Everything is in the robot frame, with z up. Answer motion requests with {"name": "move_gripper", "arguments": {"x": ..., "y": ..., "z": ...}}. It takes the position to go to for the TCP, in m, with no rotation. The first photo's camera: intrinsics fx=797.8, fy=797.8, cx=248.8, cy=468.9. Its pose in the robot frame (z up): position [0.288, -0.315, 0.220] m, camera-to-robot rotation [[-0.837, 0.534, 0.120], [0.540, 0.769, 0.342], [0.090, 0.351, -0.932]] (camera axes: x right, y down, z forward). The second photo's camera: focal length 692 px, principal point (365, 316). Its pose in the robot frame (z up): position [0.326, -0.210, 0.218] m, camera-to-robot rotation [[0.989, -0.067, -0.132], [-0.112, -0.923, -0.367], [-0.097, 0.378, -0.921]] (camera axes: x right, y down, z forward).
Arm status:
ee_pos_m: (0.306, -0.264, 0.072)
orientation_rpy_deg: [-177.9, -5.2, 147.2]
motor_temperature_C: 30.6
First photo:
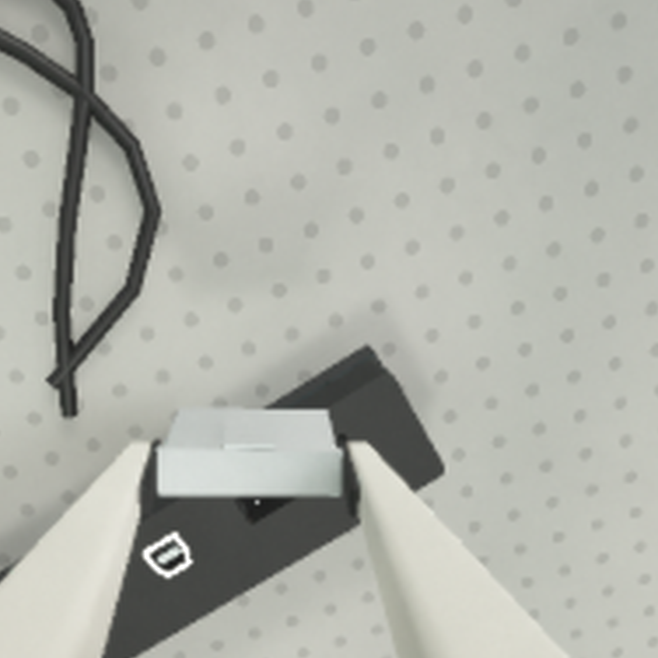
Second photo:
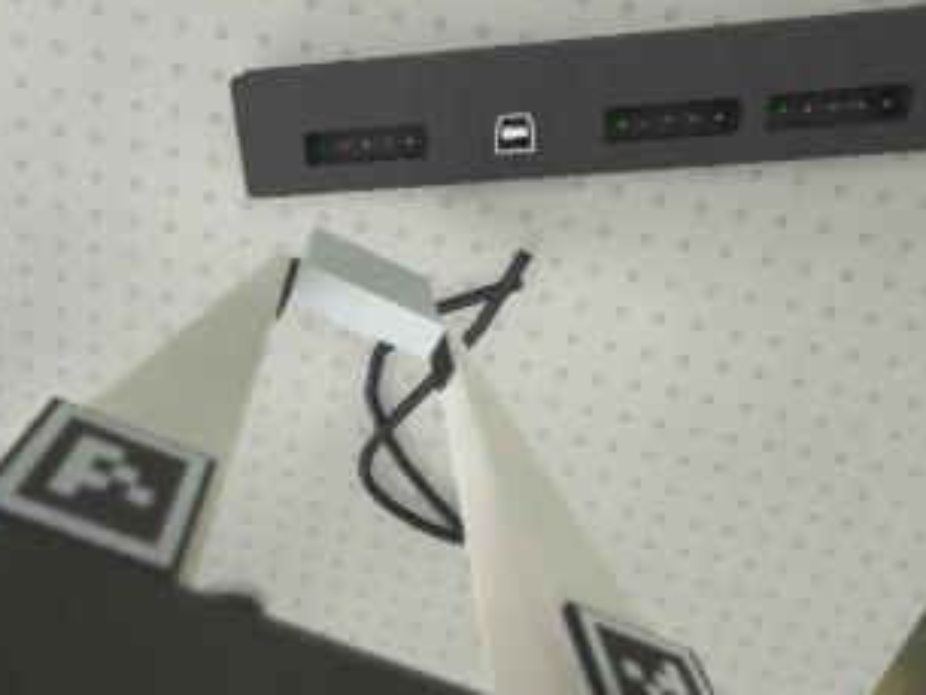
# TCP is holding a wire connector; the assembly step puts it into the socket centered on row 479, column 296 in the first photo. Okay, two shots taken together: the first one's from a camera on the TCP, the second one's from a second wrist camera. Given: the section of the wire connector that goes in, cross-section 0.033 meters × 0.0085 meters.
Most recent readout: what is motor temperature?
30.6 C
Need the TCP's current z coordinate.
0.072
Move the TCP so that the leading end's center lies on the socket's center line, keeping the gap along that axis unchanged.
{"name": "move_gripper", "arguments": {"x": 0.307, "y": -0.238, "z": 0.072}}
